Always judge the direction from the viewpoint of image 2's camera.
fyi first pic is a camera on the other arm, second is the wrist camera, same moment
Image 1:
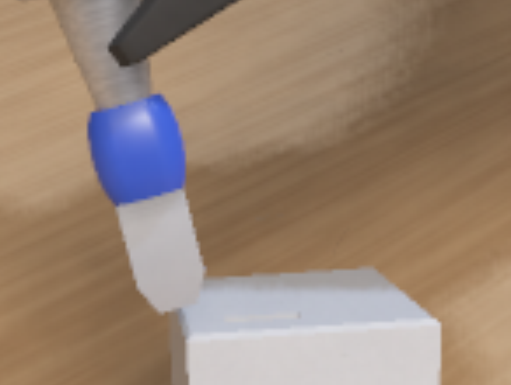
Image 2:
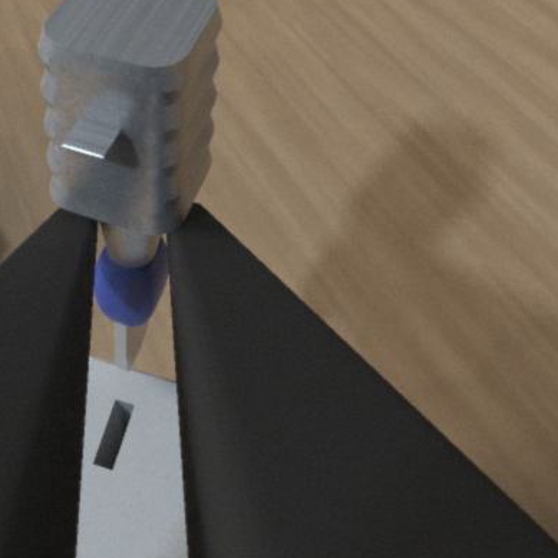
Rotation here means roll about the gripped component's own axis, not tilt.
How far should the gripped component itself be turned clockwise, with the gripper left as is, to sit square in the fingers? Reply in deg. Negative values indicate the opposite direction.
-23

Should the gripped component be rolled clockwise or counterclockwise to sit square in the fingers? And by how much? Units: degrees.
counterclockwise, 23 degrees
